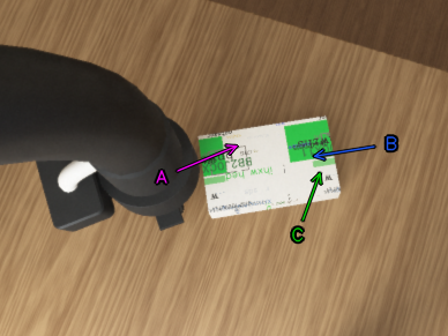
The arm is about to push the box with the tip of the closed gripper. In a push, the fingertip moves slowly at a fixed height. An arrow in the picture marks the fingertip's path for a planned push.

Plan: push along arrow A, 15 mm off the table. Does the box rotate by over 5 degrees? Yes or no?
Yes
